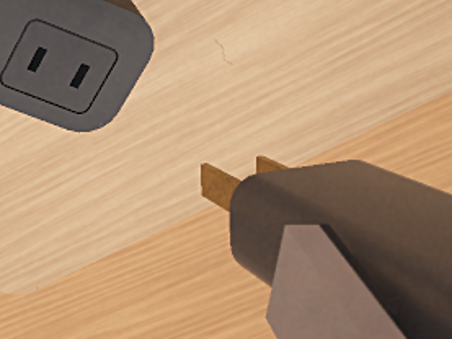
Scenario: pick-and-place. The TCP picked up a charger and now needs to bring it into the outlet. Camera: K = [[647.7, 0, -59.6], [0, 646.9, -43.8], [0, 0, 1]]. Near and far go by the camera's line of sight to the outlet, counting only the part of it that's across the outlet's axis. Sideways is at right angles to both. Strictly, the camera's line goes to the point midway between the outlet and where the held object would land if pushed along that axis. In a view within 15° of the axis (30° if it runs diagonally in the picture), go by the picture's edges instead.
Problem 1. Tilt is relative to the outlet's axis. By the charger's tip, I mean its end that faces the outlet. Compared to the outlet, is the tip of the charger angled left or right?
Left.

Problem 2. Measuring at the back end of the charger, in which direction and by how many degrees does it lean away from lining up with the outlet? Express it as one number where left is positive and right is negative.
-20°

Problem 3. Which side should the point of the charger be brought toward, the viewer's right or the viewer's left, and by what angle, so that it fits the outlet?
The viewer's right, 20°

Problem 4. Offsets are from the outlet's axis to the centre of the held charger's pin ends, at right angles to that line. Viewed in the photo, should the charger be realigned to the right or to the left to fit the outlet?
Left

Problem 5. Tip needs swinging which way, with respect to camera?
Toward the camera.

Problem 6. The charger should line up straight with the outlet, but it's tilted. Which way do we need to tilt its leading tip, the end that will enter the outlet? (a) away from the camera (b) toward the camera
b

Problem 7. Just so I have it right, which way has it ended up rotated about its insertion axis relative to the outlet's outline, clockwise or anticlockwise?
Anticlockwise
